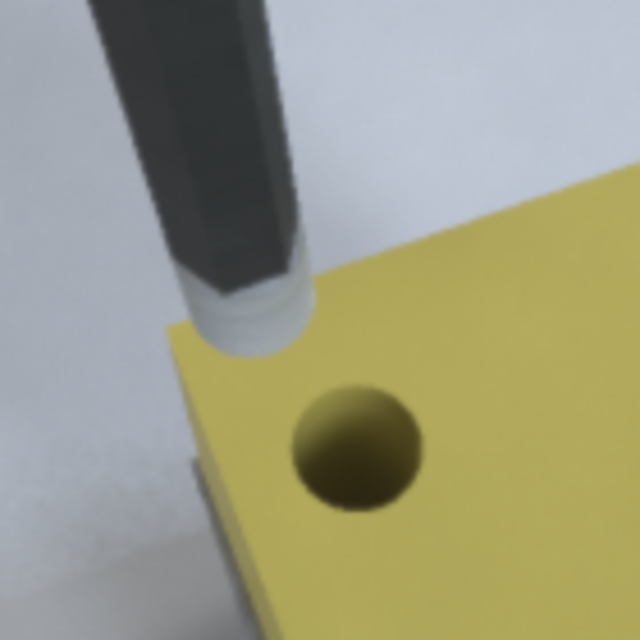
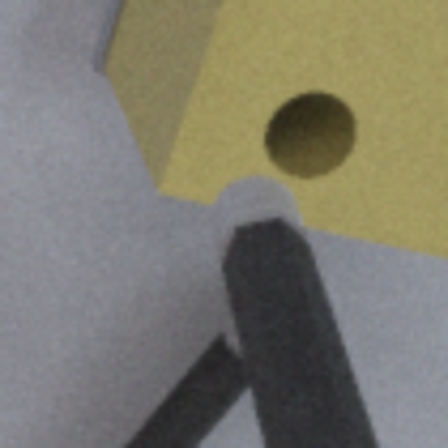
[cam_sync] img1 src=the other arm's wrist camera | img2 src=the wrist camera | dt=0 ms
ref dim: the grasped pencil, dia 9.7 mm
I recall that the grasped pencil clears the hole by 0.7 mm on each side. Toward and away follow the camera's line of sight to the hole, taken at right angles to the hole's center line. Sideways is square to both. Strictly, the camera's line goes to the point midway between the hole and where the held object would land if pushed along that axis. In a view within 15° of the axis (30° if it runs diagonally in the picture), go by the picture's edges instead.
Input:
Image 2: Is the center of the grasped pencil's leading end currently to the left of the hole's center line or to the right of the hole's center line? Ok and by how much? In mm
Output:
10.2 mm left

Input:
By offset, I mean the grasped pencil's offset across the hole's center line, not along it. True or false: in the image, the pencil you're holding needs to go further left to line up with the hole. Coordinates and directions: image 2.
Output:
False
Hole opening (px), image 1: x=357, y=448
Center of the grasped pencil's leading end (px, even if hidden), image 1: x=252, y=303
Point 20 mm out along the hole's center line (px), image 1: x=360, y=377
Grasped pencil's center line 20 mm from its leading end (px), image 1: x=222, y=179
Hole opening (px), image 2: x=310, y=135
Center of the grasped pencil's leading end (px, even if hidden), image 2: x=253, y=212
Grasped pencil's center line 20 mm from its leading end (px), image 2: x=275, y=288
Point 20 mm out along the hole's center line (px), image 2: x=353, y=200
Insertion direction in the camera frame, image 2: [-0.05, -0.43, 0.90]
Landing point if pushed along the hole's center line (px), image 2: x=224, y=158
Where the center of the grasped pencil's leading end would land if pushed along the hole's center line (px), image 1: x=260, y=369

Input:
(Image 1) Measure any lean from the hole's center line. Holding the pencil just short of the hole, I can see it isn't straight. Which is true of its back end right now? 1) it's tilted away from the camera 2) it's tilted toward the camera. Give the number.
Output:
1

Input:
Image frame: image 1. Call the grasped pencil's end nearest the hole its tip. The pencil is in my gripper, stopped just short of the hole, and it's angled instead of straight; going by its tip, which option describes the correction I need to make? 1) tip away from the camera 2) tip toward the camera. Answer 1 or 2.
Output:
1
